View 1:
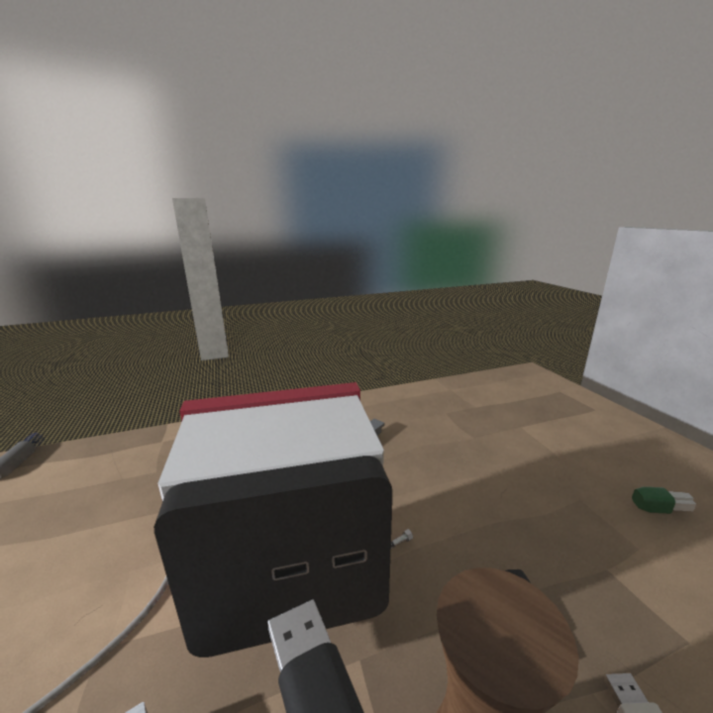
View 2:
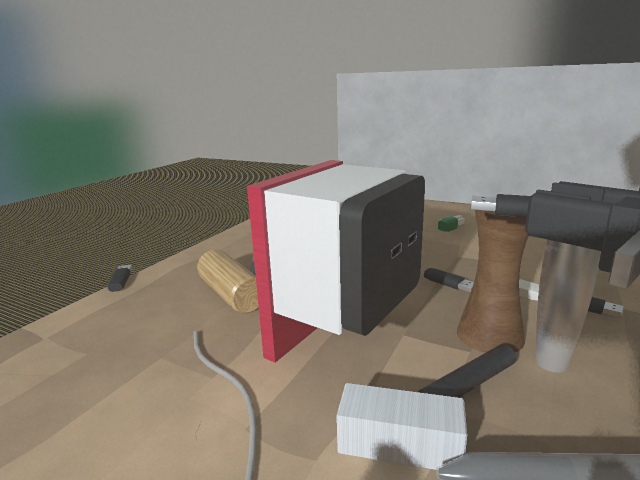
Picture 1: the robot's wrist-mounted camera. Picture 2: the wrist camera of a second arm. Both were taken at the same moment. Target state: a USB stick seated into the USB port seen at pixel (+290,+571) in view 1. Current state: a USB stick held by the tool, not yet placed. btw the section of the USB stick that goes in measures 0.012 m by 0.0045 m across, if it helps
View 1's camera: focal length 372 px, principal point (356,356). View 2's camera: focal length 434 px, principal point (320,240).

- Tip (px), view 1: (291,614)
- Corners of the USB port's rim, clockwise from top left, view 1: (273,569), (306,563), (307,572), (274,578)
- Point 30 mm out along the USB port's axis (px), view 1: (296,654)
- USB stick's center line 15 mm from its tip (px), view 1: (312,676)
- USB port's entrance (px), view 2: (396,250)
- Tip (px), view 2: (471,202)
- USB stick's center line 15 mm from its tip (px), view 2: (502,204)
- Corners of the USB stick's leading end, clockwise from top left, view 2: (472,195), (471,203), (470,209), (471,201)
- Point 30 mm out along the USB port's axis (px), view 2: (445,260)
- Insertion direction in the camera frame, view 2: [-0.82, -0.17, 0.54]
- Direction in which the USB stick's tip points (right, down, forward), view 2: [-0.94, -0.10, 0.33]
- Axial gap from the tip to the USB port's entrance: 41 mm
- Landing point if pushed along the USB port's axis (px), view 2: (398,193)
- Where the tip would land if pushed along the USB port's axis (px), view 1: (284,500)
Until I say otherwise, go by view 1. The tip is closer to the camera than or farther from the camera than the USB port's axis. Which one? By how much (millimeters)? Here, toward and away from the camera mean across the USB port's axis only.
35 mm closer
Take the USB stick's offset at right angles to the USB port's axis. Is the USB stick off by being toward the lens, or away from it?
Toward the lens, 35 mm.
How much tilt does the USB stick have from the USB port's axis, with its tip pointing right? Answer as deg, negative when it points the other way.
-14
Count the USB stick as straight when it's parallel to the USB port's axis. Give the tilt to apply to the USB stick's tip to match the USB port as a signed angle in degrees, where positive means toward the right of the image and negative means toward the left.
+14°
